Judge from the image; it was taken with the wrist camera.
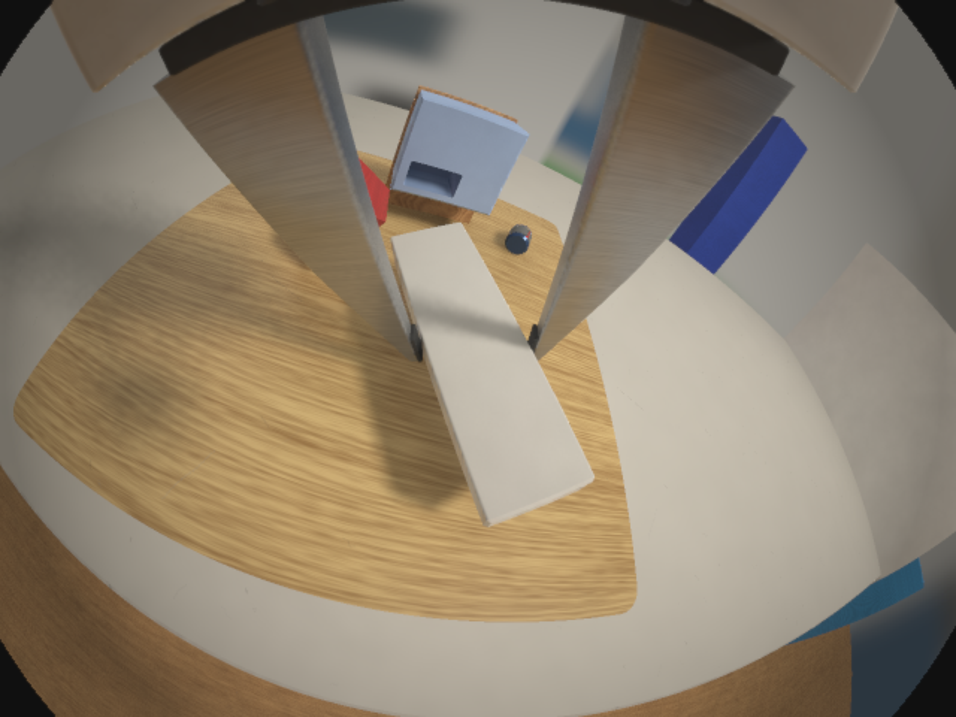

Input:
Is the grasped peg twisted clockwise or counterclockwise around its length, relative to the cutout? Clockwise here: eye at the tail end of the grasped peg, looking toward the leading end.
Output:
counterclockwise
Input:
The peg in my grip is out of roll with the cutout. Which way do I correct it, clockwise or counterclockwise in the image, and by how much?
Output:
Clockwise, by 22.5°.
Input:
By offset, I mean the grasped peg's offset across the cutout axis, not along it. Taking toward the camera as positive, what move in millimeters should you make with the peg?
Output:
3.6 mm
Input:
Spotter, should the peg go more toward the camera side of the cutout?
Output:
Yes
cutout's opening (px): (433, 179)
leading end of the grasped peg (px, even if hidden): (427, 241)
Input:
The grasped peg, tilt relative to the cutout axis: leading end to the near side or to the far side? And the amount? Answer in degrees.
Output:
near side, 7.3°
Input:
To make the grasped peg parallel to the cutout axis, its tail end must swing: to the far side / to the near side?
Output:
near side
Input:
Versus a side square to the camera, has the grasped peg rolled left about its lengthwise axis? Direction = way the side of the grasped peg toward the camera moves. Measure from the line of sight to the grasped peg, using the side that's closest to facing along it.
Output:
no
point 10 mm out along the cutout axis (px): (433, 184)
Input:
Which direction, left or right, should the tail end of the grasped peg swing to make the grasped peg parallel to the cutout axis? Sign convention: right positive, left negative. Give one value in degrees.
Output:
-11.3
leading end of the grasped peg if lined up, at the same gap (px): (440, 234)
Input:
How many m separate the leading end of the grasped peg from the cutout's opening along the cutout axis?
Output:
Hard to tell from this far: probably 0.0740 to 0.1010 m. A closer look would settle it.
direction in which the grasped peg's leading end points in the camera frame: [-0.34, -0.80, 0.50]
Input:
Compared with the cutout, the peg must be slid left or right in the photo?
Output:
Right
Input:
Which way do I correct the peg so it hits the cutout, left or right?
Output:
right
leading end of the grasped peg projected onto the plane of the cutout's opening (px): (423, 185)
